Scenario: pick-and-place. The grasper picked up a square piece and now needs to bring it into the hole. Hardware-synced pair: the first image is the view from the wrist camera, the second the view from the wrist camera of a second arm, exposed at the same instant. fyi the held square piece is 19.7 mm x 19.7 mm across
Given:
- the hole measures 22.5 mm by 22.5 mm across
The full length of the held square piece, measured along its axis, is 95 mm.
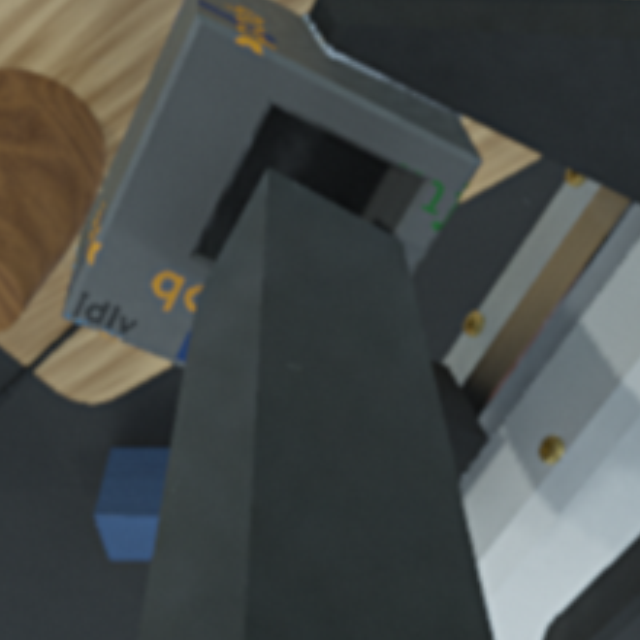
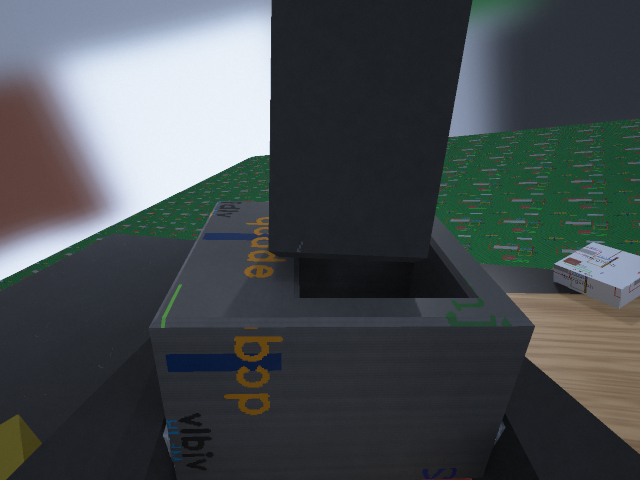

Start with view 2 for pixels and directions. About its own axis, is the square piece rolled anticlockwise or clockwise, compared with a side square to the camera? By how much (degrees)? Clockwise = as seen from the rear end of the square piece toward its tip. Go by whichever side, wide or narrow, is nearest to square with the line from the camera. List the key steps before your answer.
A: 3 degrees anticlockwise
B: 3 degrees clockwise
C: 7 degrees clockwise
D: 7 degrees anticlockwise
Across its tip, its midline runs from x=282, y=233 to x=398, y=238
Square to the camera, that would run from x=283, y=230 to x=399, y=240
So it's rolled about 7° anticlockwise
Answer: D
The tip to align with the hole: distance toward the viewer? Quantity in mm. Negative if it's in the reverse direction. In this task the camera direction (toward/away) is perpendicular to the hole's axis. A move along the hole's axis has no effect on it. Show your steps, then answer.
View 2: tip at x=341, y=235, hole at x=371, y=254
View 1: tip at x=298, y=265, hole at x=309, y=220
Let g be the gap along the axis, d the offset away from view 2's camera, and s the offset to the right in view 2
s ≈ -4.8 mm
In view 2 it looks 2.2 mm out along the axis: 0.89 g + 0.45 d + 0.02 s = 2.2
In view 1 it looks 5.5 mm out along the axis: 0.4 g - 0.68 d - 0.62 s = 5.5
Solving: g = 3.4 mm, d = -1.7 mm
Answer: -1.7
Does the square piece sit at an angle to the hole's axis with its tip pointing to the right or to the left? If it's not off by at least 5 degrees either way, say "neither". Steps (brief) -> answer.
Tip at x=341, y=235
20 mm back along its center line: x=353, y=91
If it were straight, that would be at x=351, y=91
The difference has a component of 1.3 px to the right
At about 7.81 px/mm, that's 1.3 / 7.81 = 0.2 mm
Its rear end leans asin(0.2 / 20) = 1° that way, so its tip points to the left
Answer: neither
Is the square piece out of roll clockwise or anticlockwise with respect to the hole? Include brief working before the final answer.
Across its tip, its midline runs from x=282, y=233 to x=398, y=238
Matched to the hole, that would run from x=282, y=233 to x=398, y=237
So it's rolled about 2° clockwise
Answer: Clockwise
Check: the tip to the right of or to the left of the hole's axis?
Left
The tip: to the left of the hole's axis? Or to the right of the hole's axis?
Left
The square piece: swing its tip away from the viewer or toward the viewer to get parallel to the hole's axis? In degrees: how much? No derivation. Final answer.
Away, 4 degrees
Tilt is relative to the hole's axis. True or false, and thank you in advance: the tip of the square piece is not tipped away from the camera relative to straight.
True
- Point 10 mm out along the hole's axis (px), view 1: x=314, y=252
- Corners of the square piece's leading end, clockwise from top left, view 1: x=272, y=177, x=389, y=241, x=322, y=345, x=209, y=288
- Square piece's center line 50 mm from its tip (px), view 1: x=301, y=471
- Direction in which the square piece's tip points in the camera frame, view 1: [0.00, -0.54, 0.84]
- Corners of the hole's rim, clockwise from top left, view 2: x=298, y=225, x=420, y=226, x=471, y=294, x=299, y=294
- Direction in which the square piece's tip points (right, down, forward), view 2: [-0.06, 0.93, 0.36]
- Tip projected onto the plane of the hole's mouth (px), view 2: x=339, y=256
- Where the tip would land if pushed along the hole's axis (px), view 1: x=296, y=254
